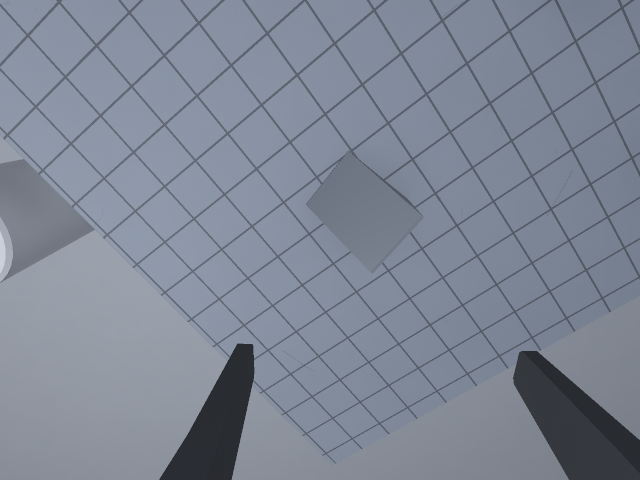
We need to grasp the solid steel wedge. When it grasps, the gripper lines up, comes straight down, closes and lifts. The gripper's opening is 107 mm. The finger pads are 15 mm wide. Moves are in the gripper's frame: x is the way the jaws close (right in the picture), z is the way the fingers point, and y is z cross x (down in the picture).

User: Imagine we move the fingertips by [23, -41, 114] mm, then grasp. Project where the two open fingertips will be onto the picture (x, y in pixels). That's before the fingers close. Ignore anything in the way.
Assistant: [317, 195] and [480, 200]

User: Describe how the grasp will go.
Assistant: It slips out as the fingers close.
